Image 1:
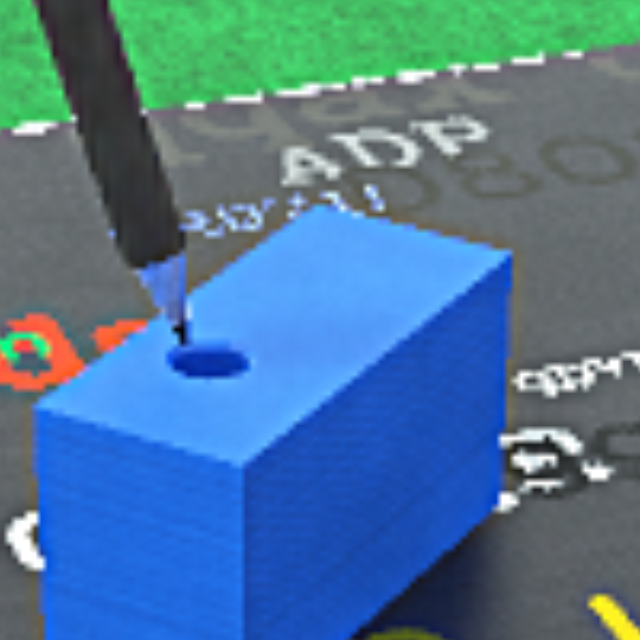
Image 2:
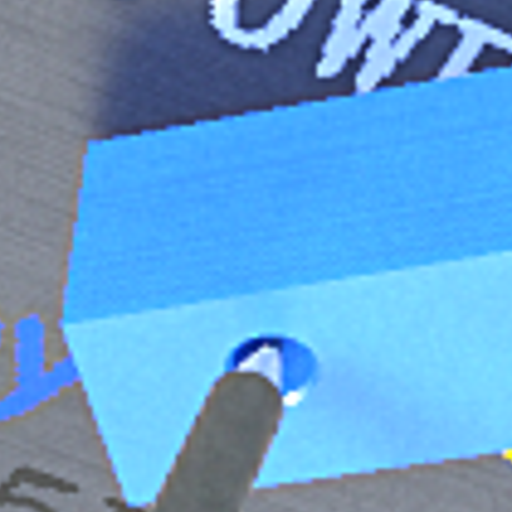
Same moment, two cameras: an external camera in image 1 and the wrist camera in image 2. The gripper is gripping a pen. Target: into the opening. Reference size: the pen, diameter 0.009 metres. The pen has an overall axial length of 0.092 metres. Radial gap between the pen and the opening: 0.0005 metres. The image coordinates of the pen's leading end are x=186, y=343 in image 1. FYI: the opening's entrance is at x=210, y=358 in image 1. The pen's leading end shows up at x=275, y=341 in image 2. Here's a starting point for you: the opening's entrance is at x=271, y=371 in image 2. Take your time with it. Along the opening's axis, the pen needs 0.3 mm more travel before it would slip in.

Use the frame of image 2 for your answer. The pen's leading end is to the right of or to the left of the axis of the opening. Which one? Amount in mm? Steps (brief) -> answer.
Leading end at x=275, y=341, opening at x=271, y=371
Gap along the axis ≈ 0.3 mm
Pushed straight in, it lands at x=275, y=340
Its miss has a component of 3.9 px to the right
Scale that way ≈ 8.25 px/mm
Offset = 3.9 / 8.25 = 0.5 mm
Answer: 0.5 mm right
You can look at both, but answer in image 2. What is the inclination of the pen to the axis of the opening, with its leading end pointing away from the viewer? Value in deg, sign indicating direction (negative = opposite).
10
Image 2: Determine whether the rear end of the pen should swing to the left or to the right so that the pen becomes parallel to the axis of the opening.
Right
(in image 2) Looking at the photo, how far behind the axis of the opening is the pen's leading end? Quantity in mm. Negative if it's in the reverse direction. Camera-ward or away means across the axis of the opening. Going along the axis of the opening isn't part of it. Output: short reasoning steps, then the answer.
Image 2: leading end at x=275, y=341, opening at x=271, y=371
Image 1: leading end at x=186, y=343, opening at x=210, y=358
Let g be the gap along the axis, d the offset away from image 2's camera, and s the offset to the right in image 2
s ≈ 0.5 mm
In image 2 it looks -3.6 mm out along the axis: 0.66 g + 0.75 d = -3.6
In image 1 it looks 2.0 mm out along the axis: 0.9 g - 0.31 d + 0.31 s = 2.0
Solving: g = 0.3 mm, d = -5.1 mm
Answer: -5.1
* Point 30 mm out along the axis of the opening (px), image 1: x=208, y=138
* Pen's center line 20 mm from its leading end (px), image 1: x=140, y=208
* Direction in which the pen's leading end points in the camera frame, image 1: [0.27, 0.71, 0.66]
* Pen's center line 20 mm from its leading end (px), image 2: x=234, y=430
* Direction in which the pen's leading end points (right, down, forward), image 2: [0.29, -0.39, 0.87]
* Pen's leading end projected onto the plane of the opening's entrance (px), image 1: x=186, y=345
